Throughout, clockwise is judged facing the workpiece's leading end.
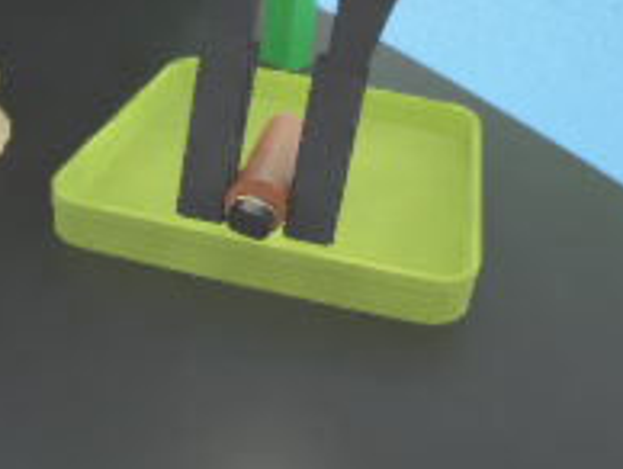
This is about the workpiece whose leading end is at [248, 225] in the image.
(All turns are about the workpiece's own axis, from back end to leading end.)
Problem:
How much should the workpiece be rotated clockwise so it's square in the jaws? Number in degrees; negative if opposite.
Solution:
-9
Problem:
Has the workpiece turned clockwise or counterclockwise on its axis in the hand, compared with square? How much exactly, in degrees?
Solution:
Clockwise, 9 degrees
